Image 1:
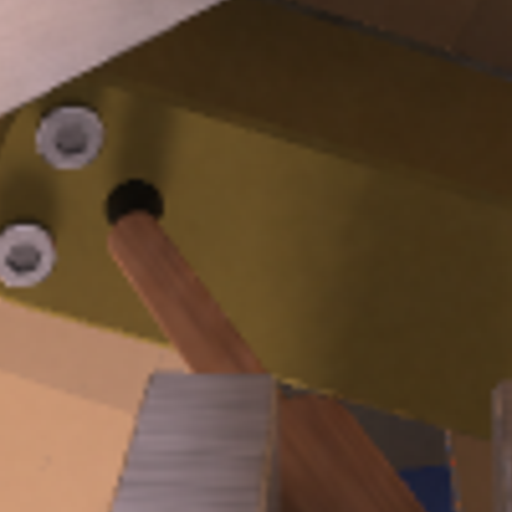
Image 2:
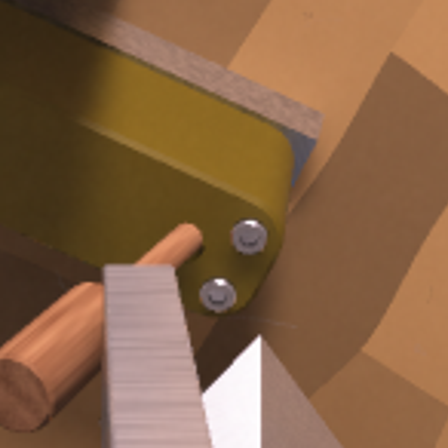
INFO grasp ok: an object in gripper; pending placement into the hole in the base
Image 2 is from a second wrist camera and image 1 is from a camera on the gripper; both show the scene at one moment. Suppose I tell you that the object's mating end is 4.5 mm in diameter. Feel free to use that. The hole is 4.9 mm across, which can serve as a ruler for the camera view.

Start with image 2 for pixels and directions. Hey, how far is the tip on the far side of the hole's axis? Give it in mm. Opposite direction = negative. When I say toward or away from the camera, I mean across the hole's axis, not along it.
-2
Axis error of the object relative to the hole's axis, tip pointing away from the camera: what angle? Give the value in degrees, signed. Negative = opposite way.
0
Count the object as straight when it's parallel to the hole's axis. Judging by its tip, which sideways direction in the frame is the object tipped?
Right
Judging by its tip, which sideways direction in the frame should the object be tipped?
Left
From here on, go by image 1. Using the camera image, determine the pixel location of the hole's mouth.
[134, 207]
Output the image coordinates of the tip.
[132, 234]
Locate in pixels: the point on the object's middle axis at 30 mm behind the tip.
[279, 444]
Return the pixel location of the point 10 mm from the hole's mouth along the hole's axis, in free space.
[144, 266]
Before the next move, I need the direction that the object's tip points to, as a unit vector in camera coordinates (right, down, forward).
[-0.39, -0.27, 0.88]
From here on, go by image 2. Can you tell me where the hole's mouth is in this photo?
[187, 247]
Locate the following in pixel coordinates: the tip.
[189, 236]
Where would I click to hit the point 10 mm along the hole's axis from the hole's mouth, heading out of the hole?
[179, 277]
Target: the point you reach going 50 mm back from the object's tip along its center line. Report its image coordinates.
[33, 376]
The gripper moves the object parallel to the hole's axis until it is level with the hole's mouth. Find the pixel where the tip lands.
[189, 234]
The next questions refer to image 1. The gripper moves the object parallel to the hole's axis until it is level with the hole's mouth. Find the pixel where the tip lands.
[131, 230]
